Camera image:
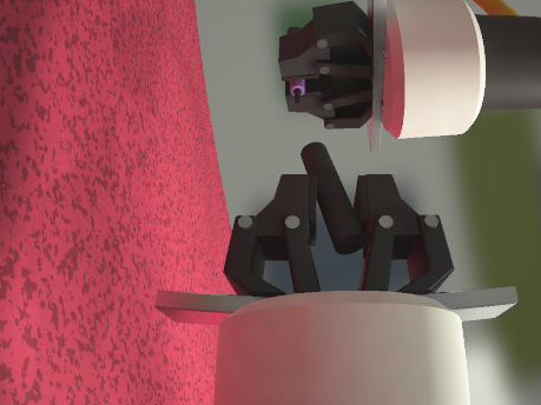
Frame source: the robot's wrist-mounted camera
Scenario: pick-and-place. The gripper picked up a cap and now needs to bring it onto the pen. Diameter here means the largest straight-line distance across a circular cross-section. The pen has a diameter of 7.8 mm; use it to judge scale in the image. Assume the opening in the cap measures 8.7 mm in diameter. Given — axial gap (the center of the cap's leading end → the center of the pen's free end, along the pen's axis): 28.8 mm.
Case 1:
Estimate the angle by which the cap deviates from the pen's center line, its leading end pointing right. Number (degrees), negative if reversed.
-11
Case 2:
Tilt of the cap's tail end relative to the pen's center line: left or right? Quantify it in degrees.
Right, 11°
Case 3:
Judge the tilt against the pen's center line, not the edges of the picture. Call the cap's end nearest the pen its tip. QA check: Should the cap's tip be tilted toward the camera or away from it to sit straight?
The tip should be tilted 11° toward the camera.
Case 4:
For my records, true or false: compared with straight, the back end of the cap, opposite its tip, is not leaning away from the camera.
True
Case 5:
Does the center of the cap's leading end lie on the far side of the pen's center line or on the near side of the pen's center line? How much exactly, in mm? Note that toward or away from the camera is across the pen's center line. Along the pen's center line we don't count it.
Far side, 0.1 mm
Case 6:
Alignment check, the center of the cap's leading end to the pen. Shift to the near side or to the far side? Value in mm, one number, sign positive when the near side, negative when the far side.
0.1
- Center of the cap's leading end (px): (313, 152)
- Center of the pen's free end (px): (298, 104)
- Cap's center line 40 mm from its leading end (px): (342, 224)
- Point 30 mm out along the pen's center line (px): (300, 155)
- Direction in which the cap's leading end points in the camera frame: [-0.27, -0.67, 0.69]
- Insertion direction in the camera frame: [-0.07, -0.82, 0.57]
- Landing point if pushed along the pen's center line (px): (309, 104)
